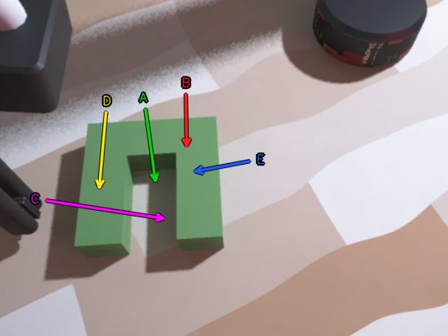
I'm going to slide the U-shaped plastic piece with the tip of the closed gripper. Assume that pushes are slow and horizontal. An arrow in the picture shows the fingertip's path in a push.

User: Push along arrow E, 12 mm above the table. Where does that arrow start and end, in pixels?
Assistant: From (249, 161) to (195, 171)

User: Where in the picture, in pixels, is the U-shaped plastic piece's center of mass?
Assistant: (154, 177)

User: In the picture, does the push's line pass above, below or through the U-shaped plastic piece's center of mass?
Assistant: Through it

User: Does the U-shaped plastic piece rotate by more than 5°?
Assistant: No
